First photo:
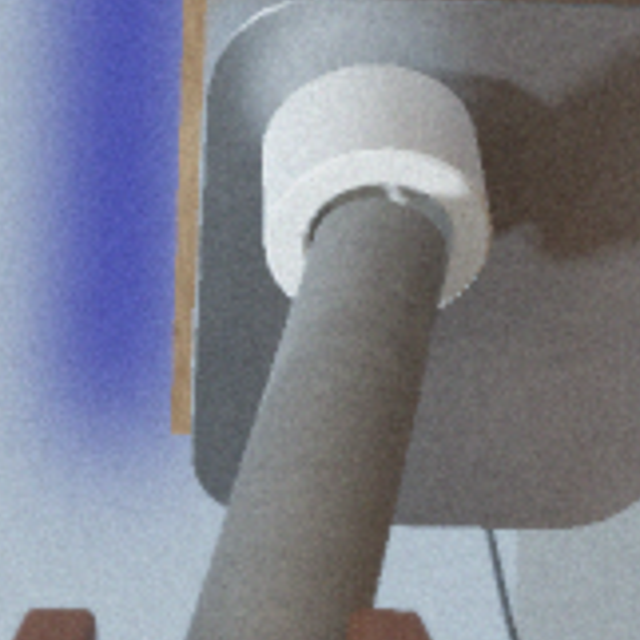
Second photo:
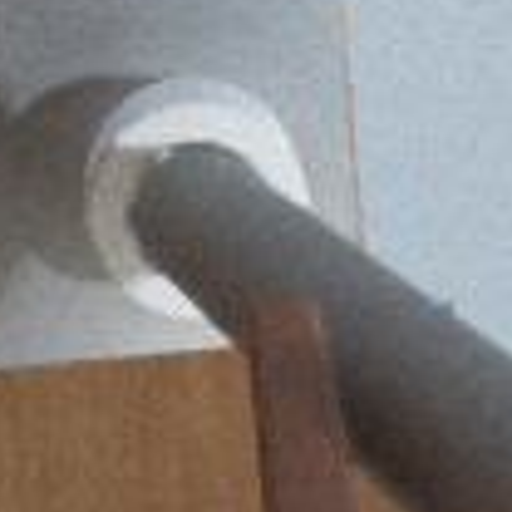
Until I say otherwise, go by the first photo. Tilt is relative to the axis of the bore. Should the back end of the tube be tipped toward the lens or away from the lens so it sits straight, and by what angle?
Away from the lens, 4°
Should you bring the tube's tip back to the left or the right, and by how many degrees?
The left, 13°
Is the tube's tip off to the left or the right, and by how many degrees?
The right, 13°
